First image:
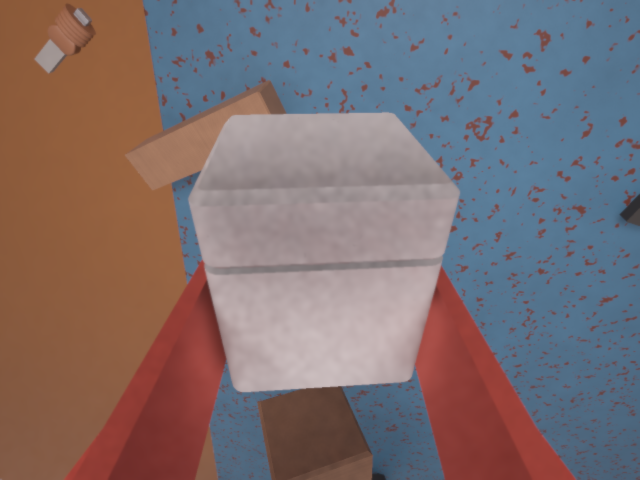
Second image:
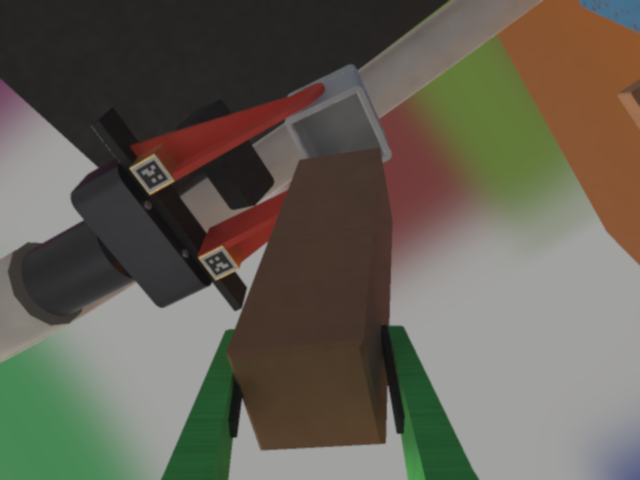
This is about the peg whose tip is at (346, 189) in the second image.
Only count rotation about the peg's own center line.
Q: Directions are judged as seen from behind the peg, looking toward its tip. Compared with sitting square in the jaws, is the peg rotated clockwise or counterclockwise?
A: Counterclockwise
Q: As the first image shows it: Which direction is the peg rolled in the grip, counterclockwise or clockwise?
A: Clockwise
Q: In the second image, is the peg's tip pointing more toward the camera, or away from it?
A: Away
